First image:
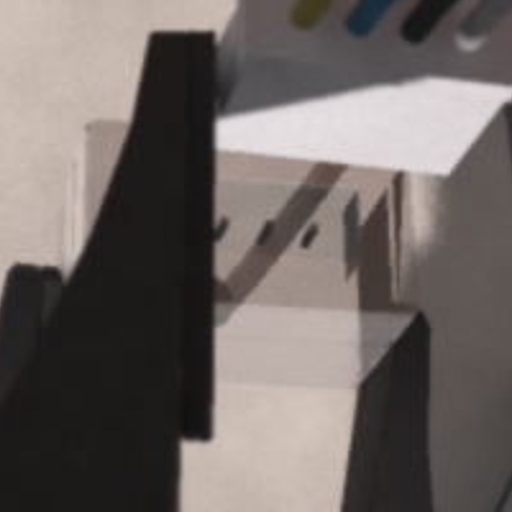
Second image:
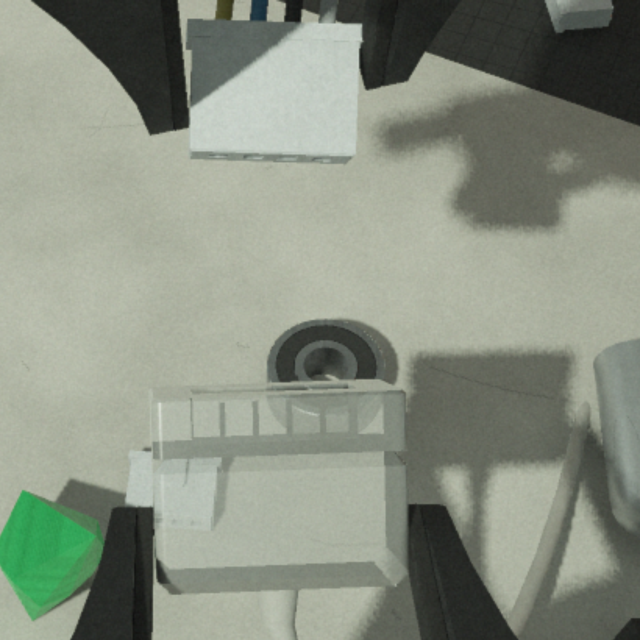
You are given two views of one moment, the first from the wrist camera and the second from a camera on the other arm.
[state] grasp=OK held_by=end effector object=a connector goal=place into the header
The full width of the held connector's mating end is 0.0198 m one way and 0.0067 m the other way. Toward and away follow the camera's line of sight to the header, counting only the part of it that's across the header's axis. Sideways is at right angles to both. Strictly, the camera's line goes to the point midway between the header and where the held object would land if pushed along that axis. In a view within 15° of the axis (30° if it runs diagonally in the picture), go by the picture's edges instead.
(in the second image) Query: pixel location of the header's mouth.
(271, 388)

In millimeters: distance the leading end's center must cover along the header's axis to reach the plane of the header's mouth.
28.3 mm

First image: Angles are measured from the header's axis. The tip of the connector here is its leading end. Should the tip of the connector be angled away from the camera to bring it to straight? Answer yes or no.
yes

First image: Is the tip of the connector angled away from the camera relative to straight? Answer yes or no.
no

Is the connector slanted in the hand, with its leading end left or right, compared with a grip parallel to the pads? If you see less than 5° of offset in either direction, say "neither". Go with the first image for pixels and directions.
left

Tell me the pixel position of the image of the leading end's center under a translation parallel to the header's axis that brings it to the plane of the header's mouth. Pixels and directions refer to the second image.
(276, 390)

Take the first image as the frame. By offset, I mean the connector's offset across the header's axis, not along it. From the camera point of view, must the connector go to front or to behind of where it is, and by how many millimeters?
To behind, 2.6 mm

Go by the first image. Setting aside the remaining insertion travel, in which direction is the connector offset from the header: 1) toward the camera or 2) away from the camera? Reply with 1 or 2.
1

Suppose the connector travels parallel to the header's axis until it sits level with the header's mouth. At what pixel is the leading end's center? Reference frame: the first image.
(254, 248)

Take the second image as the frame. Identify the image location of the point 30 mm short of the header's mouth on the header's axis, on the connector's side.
(264, 146)

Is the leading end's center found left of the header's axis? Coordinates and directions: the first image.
no

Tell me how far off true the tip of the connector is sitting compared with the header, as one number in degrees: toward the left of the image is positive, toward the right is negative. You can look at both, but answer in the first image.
2°

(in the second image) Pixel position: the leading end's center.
(270, 157)

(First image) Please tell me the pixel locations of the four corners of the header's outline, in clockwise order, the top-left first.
(141, 172), (358, 186), (361, 260), (140, 246)

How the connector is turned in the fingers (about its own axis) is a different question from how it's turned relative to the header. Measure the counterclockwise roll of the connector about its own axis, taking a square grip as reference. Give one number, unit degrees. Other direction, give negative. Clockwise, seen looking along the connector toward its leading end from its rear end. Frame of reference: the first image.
1

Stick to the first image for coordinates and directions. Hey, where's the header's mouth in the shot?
(251, 216)

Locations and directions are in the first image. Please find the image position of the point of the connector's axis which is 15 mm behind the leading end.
(382, 32)

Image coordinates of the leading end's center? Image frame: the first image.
(324, 124)

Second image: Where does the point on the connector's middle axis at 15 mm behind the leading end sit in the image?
(274, 34)

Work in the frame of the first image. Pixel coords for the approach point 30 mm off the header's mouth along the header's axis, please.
(324, 80)

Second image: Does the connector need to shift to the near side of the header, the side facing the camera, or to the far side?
far
